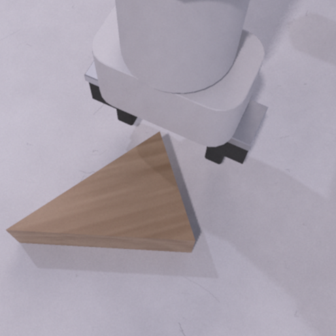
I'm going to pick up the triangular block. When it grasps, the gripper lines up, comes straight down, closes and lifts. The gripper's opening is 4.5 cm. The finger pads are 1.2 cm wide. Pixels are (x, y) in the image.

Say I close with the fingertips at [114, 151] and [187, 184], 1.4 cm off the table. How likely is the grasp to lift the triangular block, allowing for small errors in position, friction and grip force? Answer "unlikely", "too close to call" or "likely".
too close to call
